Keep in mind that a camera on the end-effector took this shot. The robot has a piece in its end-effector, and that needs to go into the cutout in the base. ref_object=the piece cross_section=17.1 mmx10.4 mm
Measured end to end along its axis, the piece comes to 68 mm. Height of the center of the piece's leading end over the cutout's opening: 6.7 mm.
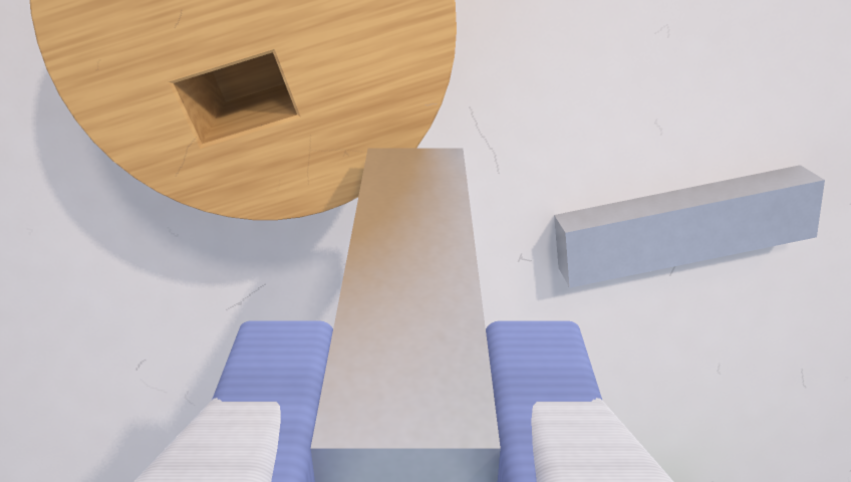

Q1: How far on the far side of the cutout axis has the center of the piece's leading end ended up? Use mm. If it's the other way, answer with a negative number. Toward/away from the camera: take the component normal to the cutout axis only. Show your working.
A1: Leading end at (415,174), cutout at (236,100)
Gap along the axis ≈ 6.7 mm
Pushed straight in, it lands at (412,161)
Its miss has a component of 42.8 px to the far side
Scale that way ≈ 5.17 px/mm
Offset = 42.8 / 5.17 = 8.3 mm
Final answer: 8.3
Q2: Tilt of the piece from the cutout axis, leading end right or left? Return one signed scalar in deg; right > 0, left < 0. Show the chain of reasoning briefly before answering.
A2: Leading end at (415,174)
50 mm back along its center line: (410,357)
If it were straight, that would be at (455,338)
The difference has a component of 41.3 px left
At about 8.4 px/mm, that's 41.3 / 8.4 = 4.9 mm
Its back end leans asin(4.9 / 50) = 6° that way, so its leading end points right
Final answer: 6
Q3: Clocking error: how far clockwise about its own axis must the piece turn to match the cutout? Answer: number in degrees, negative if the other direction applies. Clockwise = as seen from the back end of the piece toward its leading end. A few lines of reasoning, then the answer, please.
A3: Across its leading end, its midline runs from (369,174) to (462,174)
Matched to the cutout, that would run from (371,185) to (460,163)
So it's rolled about 15° clockwise
Final answer: -15
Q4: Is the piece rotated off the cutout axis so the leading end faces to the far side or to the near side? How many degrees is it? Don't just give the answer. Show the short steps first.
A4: Leading end at (415,174)
50 mm back along its center line: (410,357)
If it were straight, that would be at (455,338)
The difference has a component of 22.8 px to the far side
At about 6.98 px/mm, that's 22.8 / 6.98 = 3.3 mm
Its back end leans asin(3.3 / 50) = 4° that way, so its leading end points to the near side
Final answer: 4° to the near side
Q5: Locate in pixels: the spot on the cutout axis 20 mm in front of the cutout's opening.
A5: (216,137)
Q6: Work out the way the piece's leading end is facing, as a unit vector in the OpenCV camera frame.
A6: [0.00, -0.52, 0.85]
